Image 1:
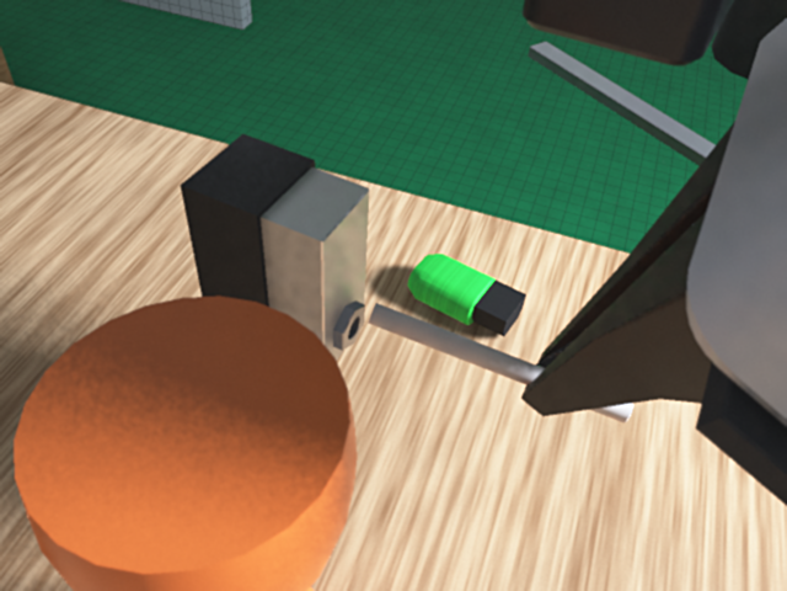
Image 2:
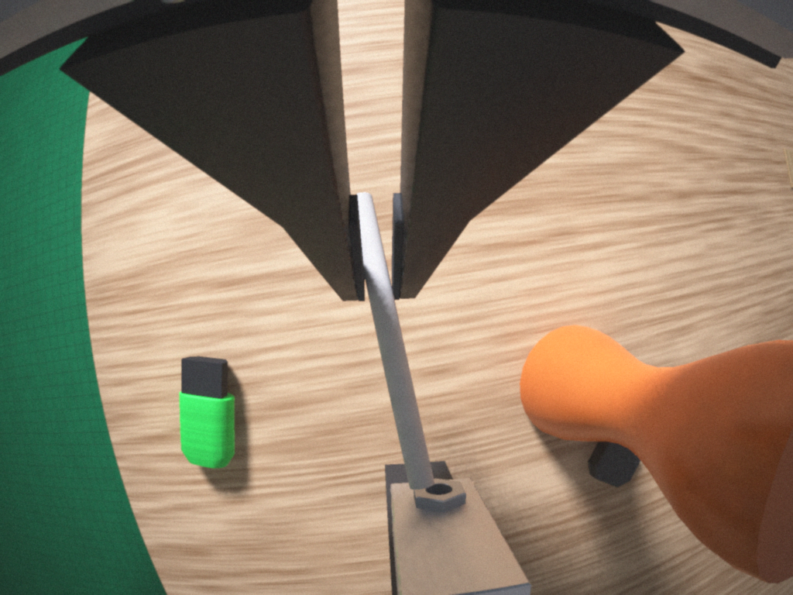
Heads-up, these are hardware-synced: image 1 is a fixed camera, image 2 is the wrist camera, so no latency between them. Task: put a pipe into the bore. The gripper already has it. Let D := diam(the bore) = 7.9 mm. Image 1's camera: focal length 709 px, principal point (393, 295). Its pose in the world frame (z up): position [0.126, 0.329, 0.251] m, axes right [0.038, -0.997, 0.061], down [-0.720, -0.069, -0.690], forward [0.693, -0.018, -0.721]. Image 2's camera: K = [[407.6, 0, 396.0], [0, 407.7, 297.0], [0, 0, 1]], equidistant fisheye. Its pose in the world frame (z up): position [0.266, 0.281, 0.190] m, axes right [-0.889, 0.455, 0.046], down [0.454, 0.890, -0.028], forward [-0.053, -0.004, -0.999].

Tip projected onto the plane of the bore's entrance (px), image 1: (362, 309)
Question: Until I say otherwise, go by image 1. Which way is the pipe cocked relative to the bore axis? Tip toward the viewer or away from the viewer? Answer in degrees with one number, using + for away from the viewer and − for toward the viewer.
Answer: -13
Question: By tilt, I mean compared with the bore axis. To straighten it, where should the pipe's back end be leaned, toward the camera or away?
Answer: It should be leaned toward the camera.
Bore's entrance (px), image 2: (439, 488)
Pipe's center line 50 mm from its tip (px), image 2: (384, 312)
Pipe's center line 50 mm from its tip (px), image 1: (520, 370)
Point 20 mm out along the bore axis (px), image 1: (410, 352)
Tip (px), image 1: (372, 313)
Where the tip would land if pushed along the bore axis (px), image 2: (422, 495)
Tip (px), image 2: (422, 485)
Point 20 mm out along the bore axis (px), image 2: (438, 425)
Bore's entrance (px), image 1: (354, 327)
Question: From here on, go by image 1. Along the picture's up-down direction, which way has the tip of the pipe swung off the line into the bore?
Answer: Downward
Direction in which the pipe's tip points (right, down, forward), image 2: [0.21, 0.96, -0.17]
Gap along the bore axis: 3.4 mm
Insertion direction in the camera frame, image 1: [-0.89, -0.37, 0.28]
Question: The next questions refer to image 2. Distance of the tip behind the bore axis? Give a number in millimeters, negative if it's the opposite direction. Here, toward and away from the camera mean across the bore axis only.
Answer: -4.4
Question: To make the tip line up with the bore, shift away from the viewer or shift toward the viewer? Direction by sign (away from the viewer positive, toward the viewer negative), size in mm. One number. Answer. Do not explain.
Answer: +4.4
